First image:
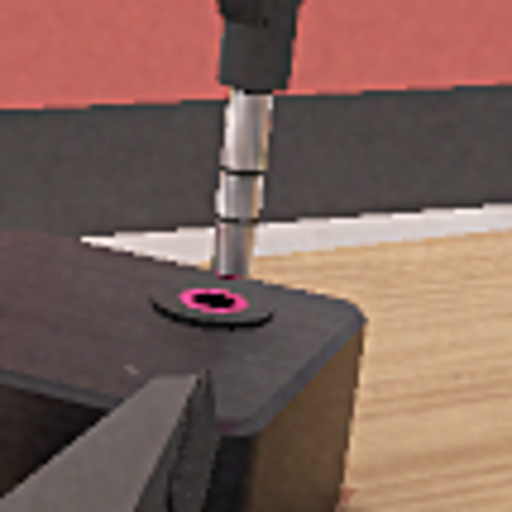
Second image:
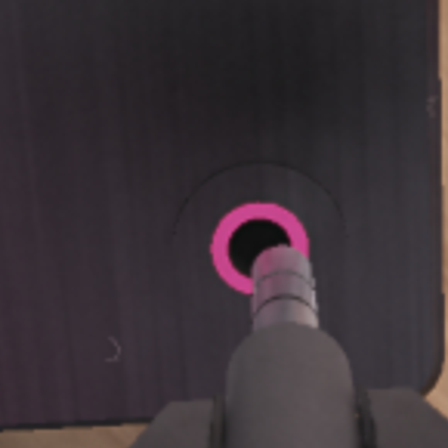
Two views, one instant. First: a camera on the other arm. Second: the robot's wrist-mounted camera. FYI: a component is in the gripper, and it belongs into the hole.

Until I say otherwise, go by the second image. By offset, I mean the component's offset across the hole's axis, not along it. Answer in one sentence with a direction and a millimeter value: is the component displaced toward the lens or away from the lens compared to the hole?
It is displaced 1.4 mm away from the lens.
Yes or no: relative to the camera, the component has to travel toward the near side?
Yes
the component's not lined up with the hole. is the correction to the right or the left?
to the left
